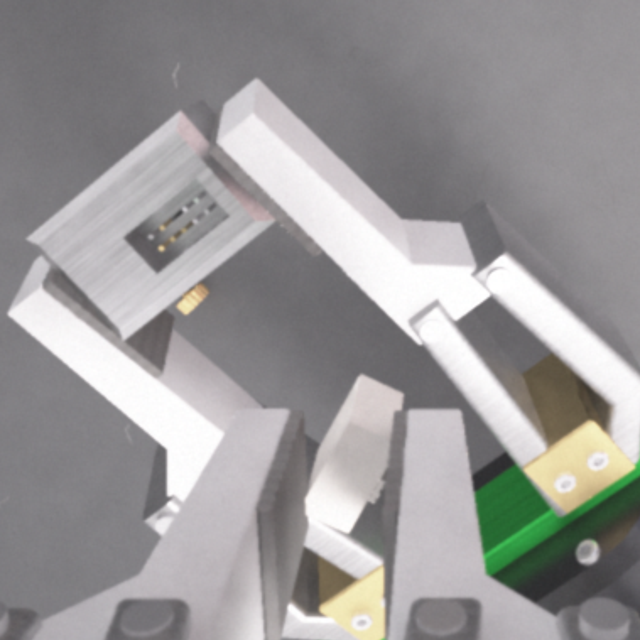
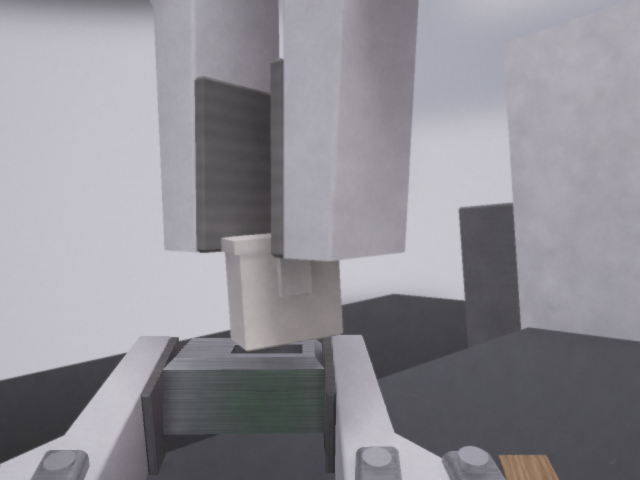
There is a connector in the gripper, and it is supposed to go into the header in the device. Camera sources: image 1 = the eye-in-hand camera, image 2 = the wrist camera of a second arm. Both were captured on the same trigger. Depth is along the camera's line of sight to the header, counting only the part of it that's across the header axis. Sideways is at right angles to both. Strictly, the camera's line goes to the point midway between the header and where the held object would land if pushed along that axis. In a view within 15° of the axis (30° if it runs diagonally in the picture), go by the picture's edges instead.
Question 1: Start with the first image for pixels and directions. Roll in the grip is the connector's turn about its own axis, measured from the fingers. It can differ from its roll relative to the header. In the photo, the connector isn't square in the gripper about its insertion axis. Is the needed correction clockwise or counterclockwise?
Counterclockwise

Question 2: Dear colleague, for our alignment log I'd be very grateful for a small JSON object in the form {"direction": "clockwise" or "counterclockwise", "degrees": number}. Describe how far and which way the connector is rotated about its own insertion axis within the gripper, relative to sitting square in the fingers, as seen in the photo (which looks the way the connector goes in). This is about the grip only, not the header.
{"direction": "clockwise", "degrees": 27}

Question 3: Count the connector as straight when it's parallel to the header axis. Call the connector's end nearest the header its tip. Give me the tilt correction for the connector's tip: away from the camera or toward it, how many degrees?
Away from the camera, 4°

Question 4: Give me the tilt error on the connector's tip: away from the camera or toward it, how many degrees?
Toward the camera, 4°

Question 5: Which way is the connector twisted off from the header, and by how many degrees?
Counterclockwise, 24°

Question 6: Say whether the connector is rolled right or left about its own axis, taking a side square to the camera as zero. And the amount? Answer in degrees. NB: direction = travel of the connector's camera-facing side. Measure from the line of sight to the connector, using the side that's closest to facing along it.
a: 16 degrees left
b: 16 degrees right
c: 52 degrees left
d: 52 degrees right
b

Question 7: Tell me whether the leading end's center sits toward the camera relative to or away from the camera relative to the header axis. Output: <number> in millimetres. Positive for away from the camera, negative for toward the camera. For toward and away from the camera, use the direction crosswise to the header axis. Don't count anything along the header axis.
+11

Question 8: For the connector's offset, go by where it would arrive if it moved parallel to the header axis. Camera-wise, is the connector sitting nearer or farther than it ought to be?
farther

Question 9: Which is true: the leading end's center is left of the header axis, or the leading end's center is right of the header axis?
Right

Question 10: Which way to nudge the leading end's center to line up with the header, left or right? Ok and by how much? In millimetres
Left, 40 mm

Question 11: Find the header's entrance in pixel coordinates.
(176, 227)

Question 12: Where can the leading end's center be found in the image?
(360, 420)

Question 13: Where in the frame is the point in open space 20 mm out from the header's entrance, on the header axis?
(136, 263)

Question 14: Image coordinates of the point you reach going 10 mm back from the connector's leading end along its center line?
(353, 455)

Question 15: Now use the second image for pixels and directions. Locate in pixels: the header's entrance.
(267, 349)

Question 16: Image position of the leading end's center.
(287, 337)

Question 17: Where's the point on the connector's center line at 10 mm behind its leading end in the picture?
(283, 273)

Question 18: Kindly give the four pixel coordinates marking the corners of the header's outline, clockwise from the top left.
(235, 345), (302, 344), (302, 353), (230, 353)

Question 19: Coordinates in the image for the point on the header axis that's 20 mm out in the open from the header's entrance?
(267, 262)

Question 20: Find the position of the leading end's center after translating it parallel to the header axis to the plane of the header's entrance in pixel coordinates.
(287, 415)

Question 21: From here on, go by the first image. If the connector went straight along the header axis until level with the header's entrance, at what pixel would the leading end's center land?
(366, 388)
